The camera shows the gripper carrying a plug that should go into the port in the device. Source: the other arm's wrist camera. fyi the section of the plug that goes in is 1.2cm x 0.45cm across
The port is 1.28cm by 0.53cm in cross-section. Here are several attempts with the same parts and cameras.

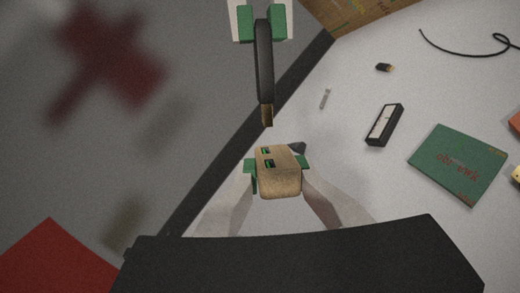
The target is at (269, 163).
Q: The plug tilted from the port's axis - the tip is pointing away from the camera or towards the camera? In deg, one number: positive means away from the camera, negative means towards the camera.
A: 0

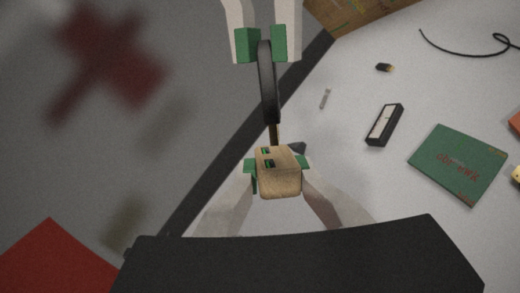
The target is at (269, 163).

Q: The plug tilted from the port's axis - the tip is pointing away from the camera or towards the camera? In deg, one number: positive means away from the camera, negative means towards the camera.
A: +4

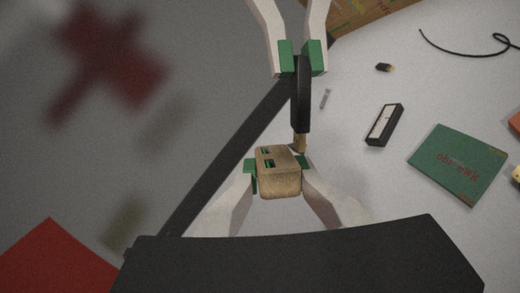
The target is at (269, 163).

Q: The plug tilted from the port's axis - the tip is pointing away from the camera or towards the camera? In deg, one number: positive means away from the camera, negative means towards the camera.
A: +5

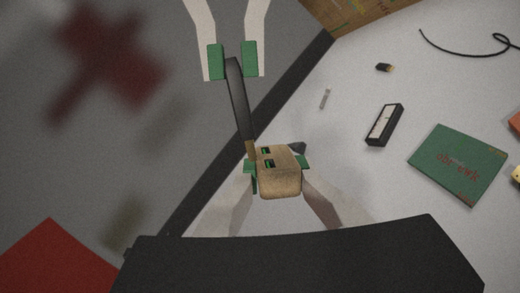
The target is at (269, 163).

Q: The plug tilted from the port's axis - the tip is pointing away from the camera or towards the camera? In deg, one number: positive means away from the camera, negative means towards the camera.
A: 0
